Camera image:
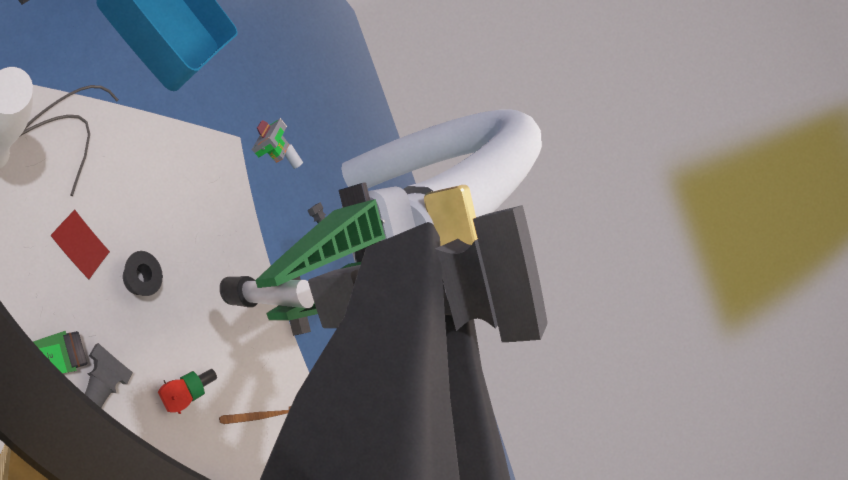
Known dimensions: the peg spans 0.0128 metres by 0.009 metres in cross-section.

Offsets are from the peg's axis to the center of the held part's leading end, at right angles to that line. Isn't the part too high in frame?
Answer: No
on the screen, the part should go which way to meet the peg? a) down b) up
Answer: b
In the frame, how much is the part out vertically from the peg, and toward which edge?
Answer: 1.5 mm, toward the bottom edge
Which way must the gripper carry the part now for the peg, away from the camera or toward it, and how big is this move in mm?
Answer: Away from the camera, 4.0 mm.
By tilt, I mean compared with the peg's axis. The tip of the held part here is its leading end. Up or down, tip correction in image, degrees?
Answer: Up 4.8°
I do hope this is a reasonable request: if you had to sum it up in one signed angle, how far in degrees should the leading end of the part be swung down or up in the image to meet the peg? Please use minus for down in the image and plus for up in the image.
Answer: +4.8°
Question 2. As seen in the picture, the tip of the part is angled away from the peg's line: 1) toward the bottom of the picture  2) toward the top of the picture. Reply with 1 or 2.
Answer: 1
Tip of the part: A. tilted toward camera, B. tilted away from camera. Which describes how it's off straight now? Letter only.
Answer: A
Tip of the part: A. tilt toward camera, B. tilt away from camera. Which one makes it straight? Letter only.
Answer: B
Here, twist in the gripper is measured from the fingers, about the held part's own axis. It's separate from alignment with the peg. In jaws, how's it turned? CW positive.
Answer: +29.7°
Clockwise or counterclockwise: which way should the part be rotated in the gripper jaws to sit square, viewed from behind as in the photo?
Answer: Counterclockwise
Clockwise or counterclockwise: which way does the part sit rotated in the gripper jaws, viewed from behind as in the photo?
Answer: Clockwise
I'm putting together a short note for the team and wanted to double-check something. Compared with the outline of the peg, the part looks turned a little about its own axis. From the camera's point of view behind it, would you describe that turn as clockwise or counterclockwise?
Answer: Clockwise
